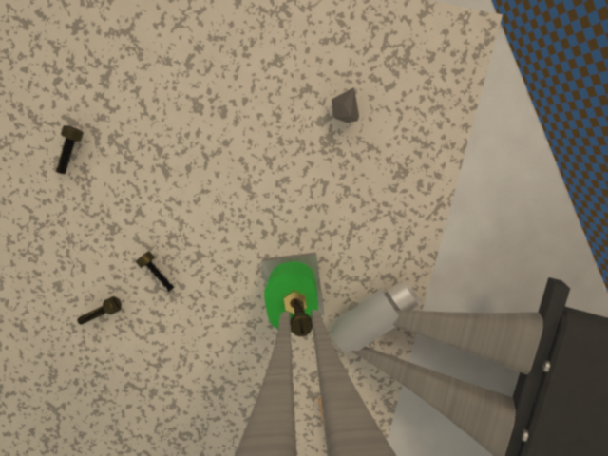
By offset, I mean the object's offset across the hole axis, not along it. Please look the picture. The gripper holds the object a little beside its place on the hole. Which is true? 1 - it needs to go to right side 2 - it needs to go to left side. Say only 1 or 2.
2
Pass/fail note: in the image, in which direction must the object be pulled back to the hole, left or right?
Left
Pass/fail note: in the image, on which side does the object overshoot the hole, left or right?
Right
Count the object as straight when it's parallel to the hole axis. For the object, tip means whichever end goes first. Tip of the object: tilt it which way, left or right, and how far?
4.7° to the right
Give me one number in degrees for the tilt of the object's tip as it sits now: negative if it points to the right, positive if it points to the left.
+4.7°
